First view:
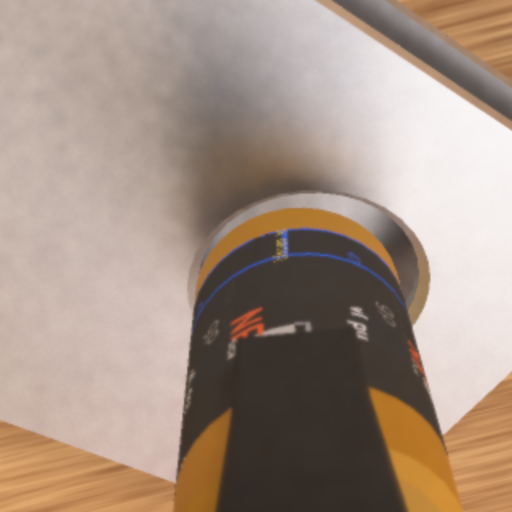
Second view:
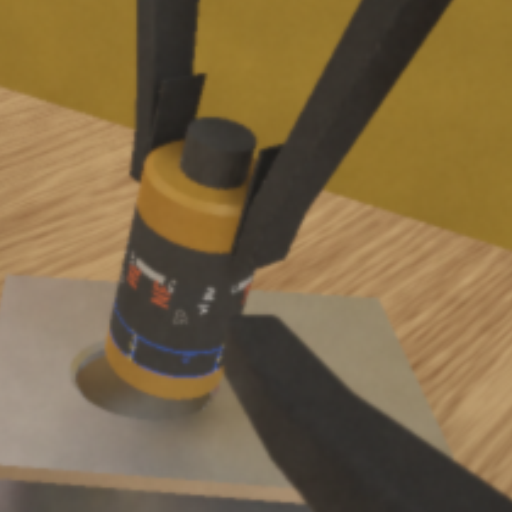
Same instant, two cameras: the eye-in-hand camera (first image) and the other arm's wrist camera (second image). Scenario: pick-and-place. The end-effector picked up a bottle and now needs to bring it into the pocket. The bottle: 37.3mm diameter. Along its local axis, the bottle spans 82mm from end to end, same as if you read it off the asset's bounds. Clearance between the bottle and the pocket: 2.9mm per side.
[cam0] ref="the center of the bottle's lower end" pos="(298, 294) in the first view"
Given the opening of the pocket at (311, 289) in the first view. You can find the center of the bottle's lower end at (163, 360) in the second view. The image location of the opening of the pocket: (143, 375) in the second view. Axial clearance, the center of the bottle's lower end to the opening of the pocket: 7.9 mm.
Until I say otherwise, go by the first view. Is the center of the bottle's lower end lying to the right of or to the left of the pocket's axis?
Left
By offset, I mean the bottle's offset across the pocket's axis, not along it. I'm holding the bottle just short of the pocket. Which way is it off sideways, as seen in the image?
Left.
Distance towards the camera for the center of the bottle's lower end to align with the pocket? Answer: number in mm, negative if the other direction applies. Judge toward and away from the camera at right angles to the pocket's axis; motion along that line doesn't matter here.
-6
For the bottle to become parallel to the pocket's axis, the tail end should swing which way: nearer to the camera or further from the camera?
Further
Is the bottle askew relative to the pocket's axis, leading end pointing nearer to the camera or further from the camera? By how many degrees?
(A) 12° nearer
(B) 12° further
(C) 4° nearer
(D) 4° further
B
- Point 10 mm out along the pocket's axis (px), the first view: (314, 324)
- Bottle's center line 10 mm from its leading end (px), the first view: (300, 322)
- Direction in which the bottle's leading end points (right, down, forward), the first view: [-0.15, -0.42, 0.89]
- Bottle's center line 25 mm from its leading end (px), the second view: (179, 298)
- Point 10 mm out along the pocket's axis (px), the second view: (145, 348)
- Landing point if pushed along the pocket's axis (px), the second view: (161, 381)
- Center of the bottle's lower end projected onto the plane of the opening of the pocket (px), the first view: (296, 268)
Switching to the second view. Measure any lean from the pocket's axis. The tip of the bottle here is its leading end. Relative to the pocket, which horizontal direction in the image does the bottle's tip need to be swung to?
Right
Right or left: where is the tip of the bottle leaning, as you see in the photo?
left
